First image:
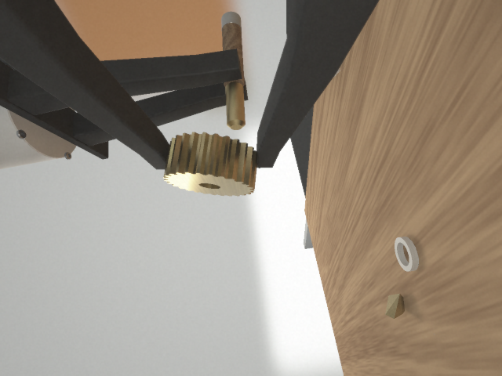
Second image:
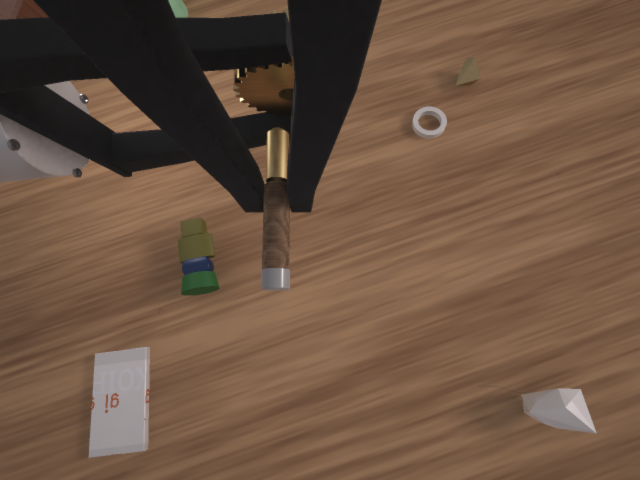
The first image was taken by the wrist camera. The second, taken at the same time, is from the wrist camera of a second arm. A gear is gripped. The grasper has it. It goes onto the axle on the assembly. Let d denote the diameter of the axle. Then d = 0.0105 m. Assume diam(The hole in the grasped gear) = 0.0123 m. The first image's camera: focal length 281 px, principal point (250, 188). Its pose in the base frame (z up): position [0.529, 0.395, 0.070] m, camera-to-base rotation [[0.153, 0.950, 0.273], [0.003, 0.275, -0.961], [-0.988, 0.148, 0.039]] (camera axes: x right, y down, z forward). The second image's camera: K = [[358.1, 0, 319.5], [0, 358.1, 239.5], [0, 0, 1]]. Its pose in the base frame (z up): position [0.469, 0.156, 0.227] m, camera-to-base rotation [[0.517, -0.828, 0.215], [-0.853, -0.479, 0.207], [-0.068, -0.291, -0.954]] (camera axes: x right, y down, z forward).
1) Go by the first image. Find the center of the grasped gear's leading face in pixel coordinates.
(214, 150)
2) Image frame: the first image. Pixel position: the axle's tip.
(236, 127)
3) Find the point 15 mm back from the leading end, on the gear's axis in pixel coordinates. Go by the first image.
(211, 175)
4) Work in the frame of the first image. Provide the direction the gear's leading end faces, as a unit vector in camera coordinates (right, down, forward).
[0.11, -0.97, 0.23]
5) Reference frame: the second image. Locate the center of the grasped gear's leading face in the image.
(292, 94)
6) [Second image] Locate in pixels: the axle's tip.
(278, 131)
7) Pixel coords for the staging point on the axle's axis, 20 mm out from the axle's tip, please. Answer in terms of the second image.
(278, 94)
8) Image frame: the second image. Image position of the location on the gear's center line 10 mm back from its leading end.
(292, 73)
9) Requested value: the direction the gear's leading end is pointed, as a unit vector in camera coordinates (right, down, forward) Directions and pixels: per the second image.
[0.00, 1.00, -0.05]
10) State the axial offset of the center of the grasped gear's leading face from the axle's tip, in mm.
9.2
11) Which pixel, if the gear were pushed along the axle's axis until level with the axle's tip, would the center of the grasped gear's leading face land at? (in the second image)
(292, 113)
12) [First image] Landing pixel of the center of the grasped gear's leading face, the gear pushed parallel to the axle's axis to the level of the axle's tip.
(214, 136)
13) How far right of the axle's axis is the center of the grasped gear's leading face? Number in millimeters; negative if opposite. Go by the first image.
-12.7
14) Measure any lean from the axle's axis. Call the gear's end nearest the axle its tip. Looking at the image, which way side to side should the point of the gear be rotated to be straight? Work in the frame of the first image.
Left
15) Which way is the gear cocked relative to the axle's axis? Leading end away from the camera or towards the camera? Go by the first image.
towards
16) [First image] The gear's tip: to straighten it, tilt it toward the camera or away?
Away, by 3°.
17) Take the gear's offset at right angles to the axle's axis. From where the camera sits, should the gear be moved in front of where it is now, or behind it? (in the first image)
in front
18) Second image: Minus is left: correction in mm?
-6.3 mm
